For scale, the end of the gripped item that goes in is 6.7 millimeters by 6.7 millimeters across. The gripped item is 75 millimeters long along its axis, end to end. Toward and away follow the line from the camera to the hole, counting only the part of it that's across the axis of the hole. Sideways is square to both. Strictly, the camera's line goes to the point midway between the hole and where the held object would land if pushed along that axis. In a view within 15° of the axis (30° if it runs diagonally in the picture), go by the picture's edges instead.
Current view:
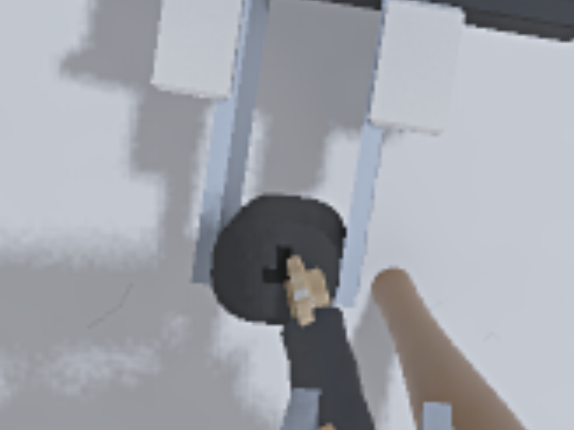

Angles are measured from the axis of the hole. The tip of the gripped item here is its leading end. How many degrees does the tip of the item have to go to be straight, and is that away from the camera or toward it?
10°, away from the camera
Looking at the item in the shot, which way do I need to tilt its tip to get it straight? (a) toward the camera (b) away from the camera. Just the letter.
b
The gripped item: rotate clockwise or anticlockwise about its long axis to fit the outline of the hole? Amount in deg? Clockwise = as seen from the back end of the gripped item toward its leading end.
clockwise, 28 degrees
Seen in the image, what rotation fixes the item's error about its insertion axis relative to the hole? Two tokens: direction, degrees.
clockwise 28
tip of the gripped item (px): (299, 270)
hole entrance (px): (283, 265)
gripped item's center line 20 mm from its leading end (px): (315, 339)
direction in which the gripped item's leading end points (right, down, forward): [-0.23, -0.52, 0.82]
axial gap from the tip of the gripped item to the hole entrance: 1.6 mm
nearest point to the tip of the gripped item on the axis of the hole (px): (282, 267)
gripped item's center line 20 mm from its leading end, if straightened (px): (283, 308)
